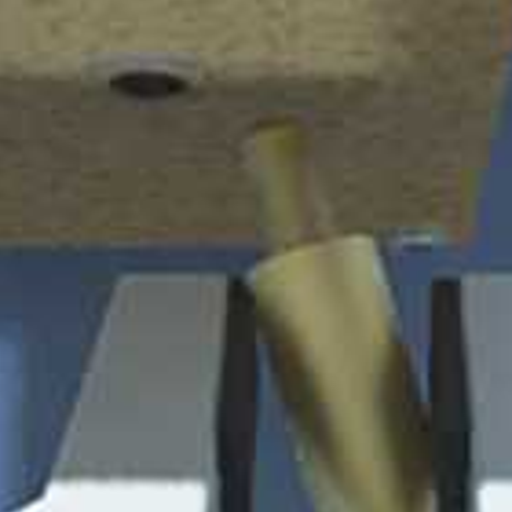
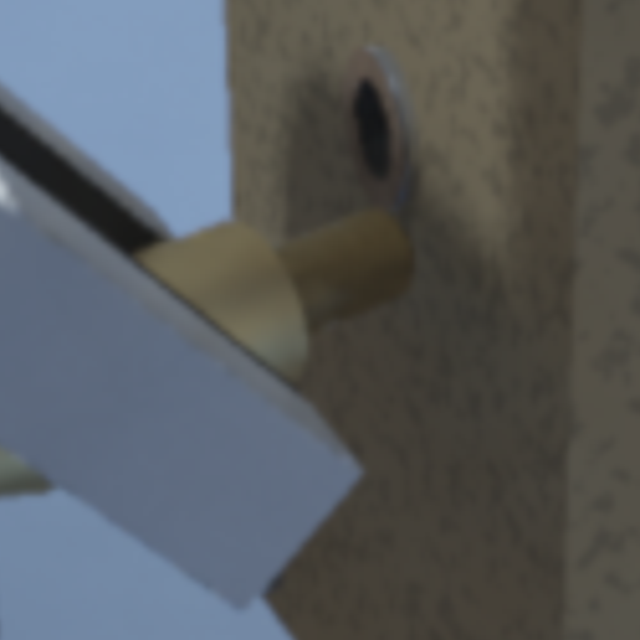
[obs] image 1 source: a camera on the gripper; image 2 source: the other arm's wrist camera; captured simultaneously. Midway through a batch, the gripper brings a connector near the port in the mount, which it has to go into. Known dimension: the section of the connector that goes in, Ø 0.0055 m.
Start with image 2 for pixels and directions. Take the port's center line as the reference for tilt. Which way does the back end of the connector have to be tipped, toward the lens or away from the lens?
Away from the lens
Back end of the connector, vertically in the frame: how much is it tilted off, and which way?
9.2°, down
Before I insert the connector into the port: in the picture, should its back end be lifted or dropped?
Lifted
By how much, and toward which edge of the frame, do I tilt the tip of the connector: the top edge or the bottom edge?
9.2° toward the bottom edge
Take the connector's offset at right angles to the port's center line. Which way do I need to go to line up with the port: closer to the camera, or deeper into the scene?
Deeper into the scene.
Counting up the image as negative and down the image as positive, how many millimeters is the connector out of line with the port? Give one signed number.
+7.0 mm
